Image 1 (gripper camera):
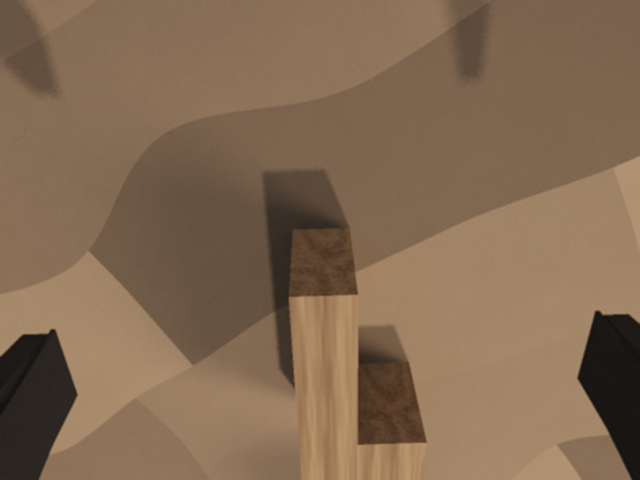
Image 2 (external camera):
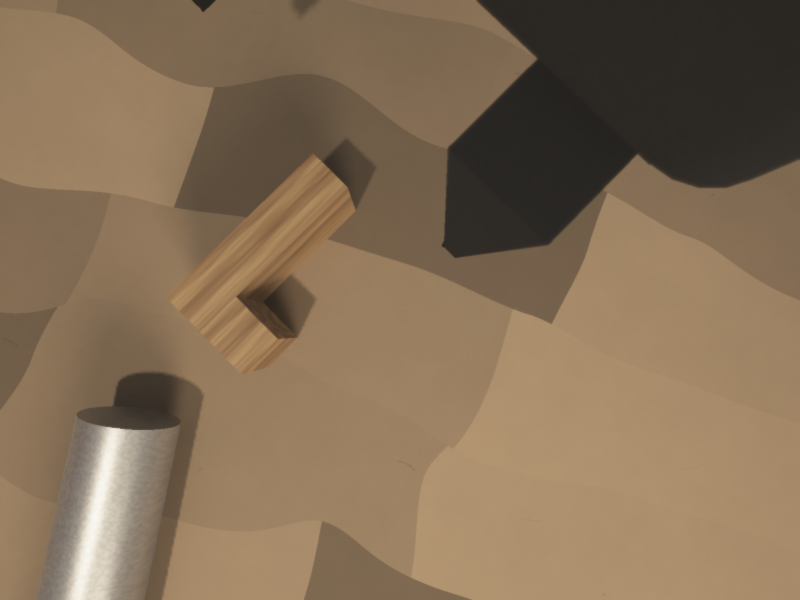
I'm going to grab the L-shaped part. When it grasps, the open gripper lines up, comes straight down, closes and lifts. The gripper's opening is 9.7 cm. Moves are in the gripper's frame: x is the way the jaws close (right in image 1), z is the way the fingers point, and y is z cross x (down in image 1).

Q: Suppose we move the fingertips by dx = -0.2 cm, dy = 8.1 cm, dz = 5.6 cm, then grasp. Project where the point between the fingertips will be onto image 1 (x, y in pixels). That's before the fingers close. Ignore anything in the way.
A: [323, 424]

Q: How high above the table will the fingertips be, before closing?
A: 1.3 cm

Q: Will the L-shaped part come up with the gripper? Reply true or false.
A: true

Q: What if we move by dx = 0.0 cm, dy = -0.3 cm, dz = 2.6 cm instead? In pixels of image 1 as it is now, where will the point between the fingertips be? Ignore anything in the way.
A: [322, 265]

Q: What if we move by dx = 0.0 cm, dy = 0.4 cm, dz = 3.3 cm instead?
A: [323, 276]

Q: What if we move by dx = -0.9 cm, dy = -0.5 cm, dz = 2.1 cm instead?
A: [280, 273]
